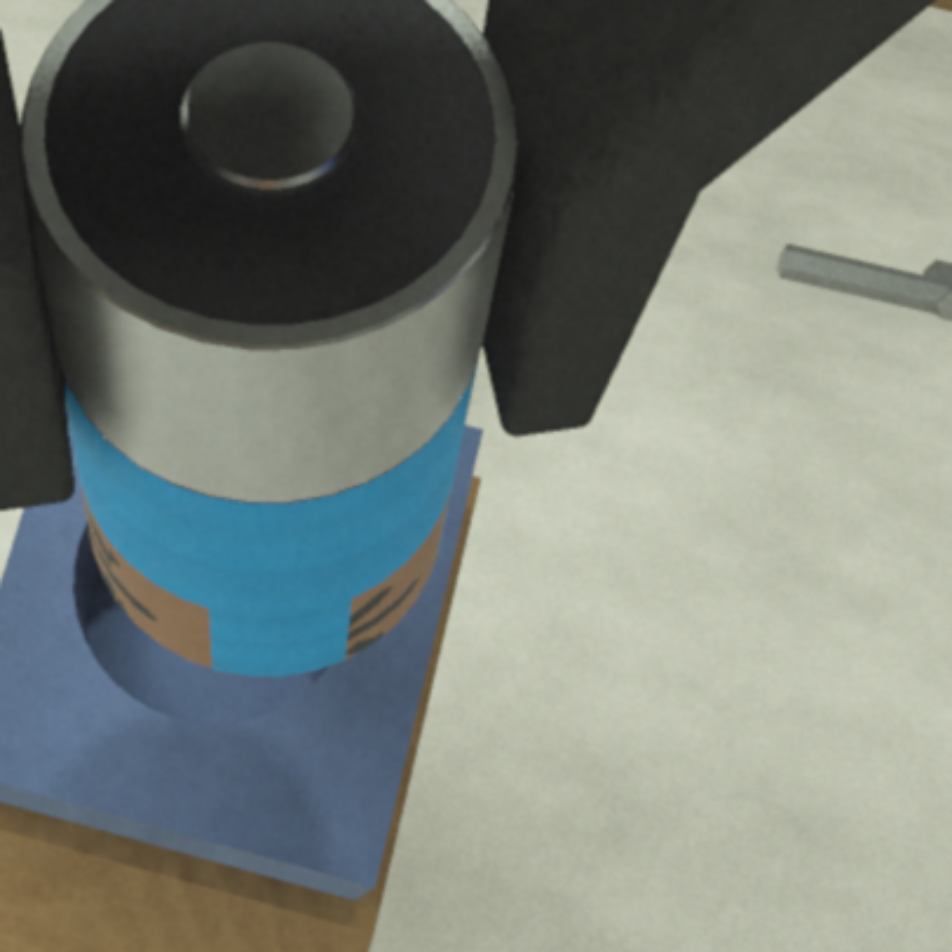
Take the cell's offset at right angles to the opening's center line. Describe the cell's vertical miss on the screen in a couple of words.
Too far down

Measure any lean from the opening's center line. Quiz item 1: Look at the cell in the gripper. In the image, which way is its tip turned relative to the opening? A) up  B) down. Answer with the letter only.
B

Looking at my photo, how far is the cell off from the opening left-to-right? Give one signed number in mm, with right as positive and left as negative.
+4 mm

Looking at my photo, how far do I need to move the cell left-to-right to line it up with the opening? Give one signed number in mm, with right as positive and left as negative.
-4 mm

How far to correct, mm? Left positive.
4 mm
